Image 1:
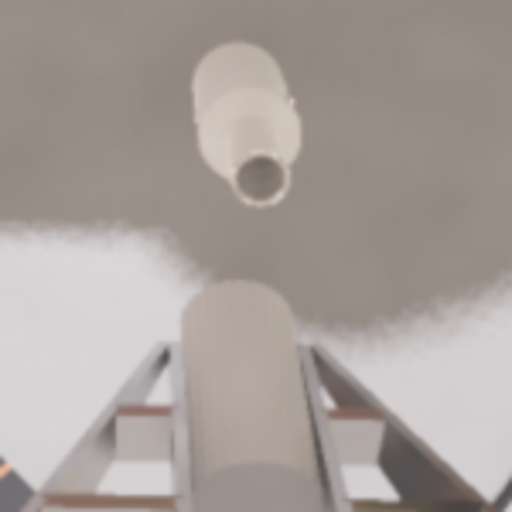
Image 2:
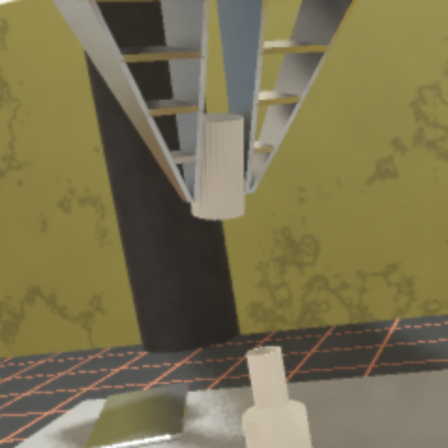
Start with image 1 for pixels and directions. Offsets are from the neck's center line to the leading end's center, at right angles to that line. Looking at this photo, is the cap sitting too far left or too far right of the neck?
It's sitting too far left.
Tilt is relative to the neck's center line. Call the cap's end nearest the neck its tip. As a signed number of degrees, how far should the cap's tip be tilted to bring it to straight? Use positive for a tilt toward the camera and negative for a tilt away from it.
-15°
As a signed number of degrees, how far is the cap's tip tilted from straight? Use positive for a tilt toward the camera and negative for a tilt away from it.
+15°
